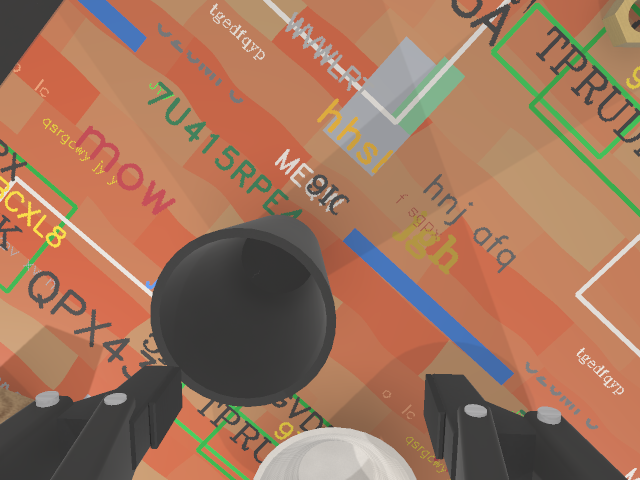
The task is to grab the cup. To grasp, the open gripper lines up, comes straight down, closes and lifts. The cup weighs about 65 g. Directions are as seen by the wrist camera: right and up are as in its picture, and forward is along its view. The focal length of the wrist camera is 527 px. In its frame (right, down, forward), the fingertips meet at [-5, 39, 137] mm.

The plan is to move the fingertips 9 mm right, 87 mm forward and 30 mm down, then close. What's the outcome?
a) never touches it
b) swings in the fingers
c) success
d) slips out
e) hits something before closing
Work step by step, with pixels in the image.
Open fingertips: [255, 400] and [404, 405]
Their height above the table: 84 mm
Way in: clear.
Between the pads: nothing. They close 4 mm to the side of it.
Answer: a

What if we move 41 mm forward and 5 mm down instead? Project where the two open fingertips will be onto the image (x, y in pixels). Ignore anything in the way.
[214, 368] and [399, 374]

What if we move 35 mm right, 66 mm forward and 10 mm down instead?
[318, 364] and [482, 369]

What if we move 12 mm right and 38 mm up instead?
[227, 242] and [470, 247]

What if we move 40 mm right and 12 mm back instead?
[335, 400] and [604, 409]

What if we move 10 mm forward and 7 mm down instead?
[191, 401] and [417, 408]

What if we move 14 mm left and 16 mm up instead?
[130, 324] and [371, 330]

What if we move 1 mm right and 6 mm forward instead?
[192, 380] and [425, 388]
